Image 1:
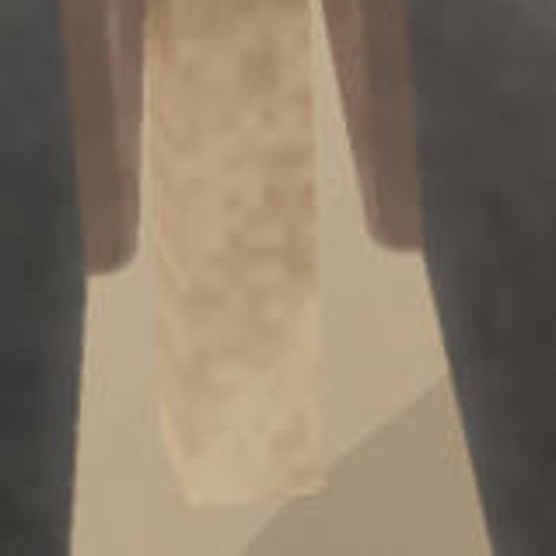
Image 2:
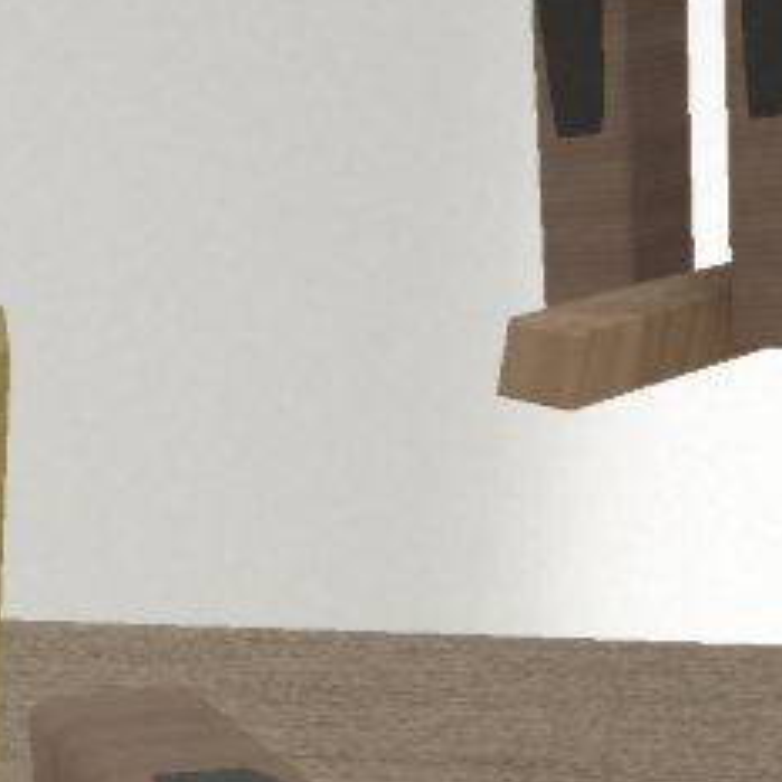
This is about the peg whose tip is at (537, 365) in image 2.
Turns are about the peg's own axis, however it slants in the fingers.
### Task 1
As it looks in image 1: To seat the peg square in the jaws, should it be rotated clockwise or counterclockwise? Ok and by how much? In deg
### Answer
Clockwise, 12.1 degrees

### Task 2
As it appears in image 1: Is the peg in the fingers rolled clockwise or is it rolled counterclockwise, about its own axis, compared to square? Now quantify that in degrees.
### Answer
Counterclockwise, 12.1 degrees
